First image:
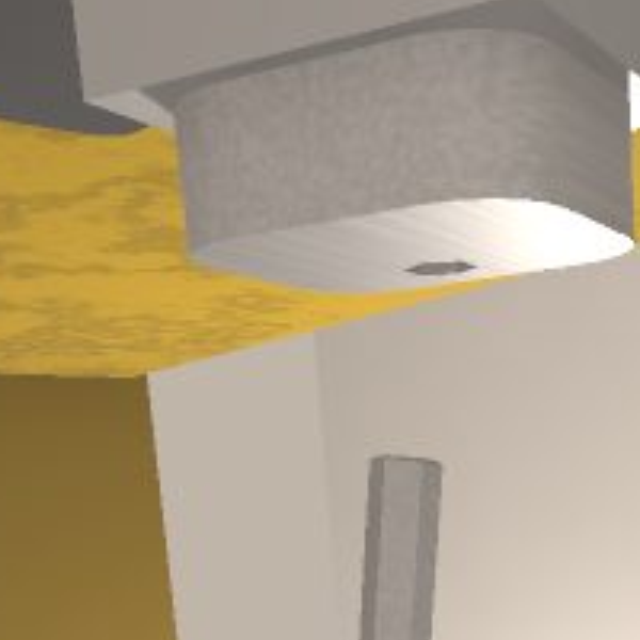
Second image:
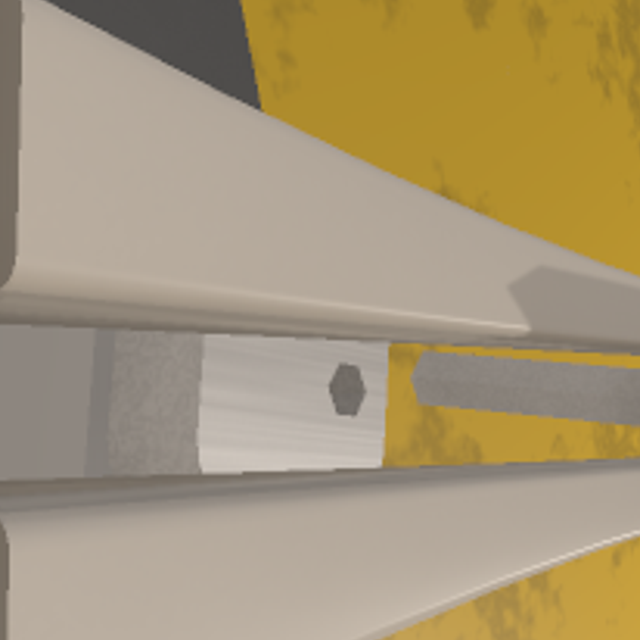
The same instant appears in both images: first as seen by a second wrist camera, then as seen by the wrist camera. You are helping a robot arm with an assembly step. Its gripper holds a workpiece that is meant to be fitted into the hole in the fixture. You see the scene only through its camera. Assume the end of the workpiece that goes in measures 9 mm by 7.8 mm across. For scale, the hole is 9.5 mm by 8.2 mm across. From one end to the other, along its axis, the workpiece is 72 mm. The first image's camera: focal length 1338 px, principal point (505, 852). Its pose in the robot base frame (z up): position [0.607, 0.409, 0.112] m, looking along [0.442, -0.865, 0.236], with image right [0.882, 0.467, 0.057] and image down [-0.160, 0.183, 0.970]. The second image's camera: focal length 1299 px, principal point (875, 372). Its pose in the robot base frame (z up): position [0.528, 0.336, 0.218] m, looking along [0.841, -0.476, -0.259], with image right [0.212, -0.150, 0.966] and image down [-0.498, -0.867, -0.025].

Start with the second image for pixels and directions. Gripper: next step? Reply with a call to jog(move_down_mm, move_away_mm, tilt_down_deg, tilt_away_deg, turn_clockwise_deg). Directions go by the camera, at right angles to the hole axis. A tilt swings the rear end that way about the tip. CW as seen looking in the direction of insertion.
jog(1.6, 12.2, -6, 6, 5)
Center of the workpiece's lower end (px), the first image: (406, 458)
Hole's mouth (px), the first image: (441, 268)
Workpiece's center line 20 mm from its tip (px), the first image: (396, 624)
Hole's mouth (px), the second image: (347, 389)
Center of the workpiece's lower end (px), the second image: (428, 377)
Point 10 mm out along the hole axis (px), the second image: (401, 388)
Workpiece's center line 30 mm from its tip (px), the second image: (601, 393)
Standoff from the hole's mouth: 23.2 mm
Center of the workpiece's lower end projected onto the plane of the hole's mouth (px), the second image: (295, 381)
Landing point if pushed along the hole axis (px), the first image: (391, 253)
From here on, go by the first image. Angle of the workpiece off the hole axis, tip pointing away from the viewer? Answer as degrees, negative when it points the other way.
+2
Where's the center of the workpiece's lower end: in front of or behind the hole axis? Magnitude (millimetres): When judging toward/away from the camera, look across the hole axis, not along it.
In front, 10.8 mm
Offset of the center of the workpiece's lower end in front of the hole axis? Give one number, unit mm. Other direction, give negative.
+10.8
